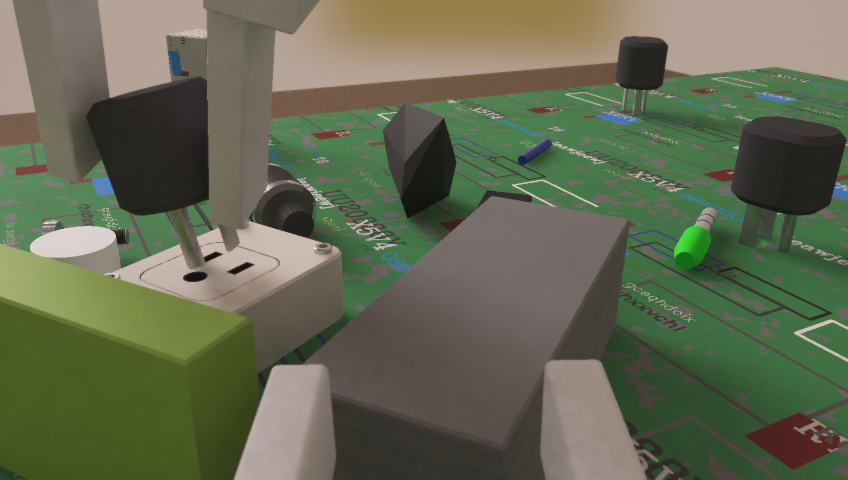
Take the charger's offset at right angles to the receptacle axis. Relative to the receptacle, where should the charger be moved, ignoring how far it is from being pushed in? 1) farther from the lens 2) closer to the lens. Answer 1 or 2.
1
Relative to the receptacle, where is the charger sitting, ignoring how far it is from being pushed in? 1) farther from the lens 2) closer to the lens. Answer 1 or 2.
2
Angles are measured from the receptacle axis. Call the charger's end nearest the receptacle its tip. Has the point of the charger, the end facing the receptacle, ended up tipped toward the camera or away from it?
Toward the camera
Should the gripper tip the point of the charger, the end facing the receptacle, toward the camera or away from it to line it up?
Away from it
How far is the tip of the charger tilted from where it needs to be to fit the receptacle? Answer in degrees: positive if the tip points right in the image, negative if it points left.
+12°
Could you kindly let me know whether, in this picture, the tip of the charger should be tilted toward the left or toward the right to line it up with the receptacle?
The tip should be tilted toward the left.
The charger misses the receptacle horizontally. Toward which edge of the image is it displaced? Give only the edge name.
left
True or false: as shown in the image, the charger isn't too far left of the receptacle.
False
